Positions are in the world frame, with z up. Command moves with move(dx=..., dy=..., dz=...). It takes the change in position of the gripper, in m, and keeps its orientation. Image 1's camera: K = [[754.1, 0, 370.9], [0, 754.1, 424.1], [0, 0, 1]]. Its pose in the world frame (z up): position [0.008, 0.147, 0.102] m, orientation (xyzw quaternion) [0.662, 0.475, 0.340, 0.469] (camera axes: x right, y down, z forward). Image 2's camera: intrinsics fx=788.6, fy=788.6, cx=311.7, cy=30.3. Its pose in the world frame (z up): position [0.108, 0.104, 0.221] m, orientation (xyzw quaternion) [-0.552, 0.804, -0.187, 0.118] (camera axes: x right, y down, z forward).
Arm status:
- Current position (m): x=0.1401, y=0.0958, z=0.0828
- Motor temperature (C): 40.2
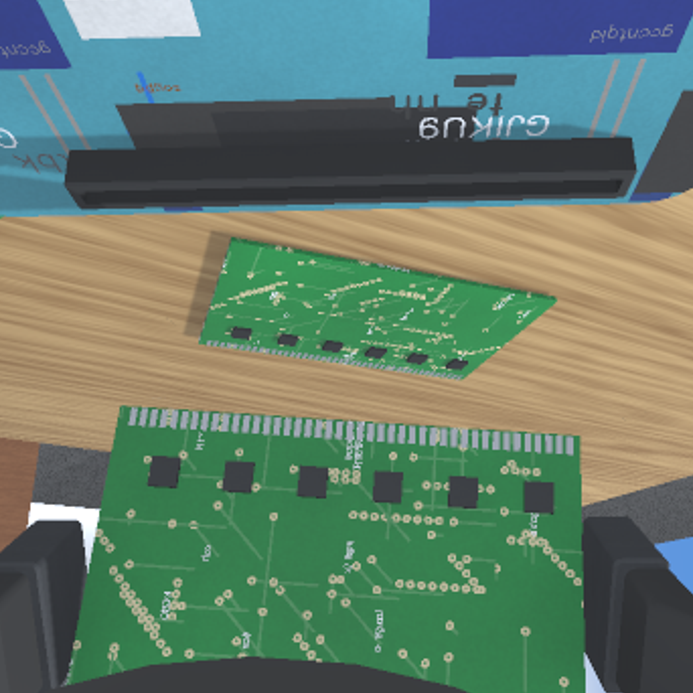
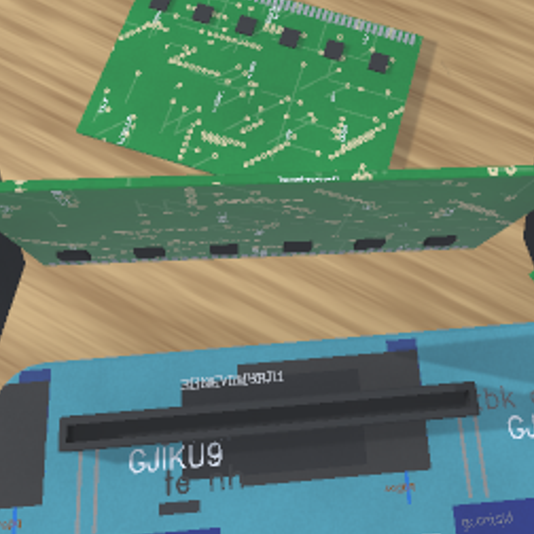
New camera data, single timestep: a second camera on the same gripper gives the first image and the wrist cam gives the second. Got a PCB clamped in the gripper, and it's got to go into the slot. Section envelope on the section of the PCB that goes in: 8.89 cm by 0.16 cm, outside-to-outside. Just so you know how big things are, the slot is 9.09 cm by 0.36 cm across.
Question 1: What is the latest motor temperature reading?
40.2 C
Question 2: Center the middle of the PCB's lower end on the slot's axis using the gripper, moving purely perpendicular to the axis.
move(dx=-0.0288, dy=0.0104, dz=0.0000)
